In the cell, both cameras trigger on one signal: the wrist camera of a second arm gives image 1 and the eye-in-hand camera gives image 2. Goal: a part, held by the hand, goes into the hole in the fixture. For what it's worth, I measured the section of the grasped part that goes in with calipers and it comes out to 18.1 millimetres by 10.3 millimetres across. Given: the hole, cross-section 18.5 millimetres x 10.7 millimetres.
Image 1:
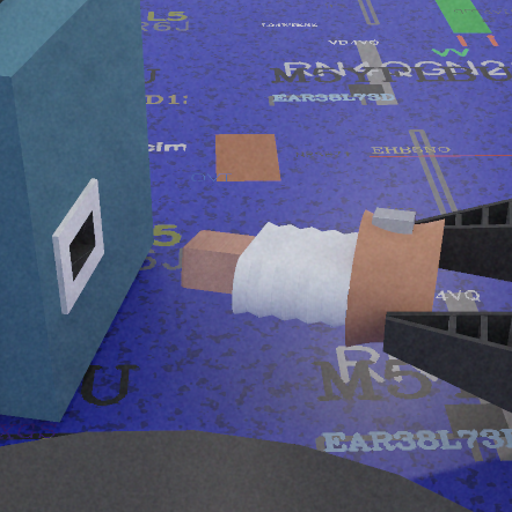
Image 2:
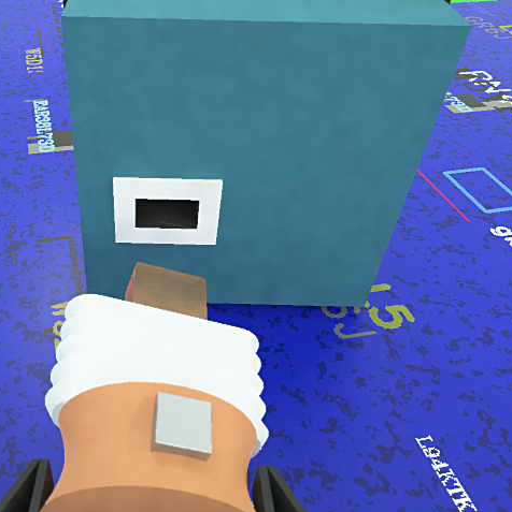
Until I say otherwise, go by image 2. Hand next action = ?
Roll the part 15° counterclockwise, as seen from its rear end. Then push it straight in.
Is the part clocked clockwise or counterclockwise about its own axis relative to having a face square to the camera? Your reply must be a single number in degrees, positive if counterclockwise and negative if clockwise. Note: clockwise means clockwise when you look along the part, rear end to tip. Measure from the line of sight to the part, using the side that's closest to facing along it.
-15
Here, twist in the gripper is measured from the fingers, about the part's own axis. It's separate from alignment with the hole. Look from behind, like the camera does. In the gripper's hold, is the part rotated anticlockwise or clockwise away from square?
It's rotated clockwise by 15 degrees.
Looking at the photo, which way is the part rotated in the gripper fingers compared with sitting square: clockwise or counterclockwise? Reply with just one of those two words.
clockwise
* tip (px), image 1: (190, 257)
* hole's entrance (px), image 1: (82, 245)
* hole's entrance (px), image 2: (166, 214)
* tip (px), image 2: (165, 283)
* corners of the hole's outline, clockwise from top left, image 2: (134, 198), (199, 200), (197, 229), (135, 227)
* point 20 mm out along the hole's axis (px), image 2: (166, 260)
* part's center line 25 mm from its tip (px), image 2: (161, 362)
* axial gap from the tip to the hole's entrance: 28.5 mm
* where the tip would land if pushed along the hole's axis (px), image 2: (166, 214)
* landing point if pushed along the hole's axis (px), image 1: (82, 246)
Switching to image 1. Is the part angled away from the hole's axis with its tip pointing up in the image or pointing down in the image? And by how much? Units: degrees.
1° up
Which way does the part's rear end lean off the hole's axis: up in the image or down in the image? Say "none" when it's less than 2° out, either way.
none
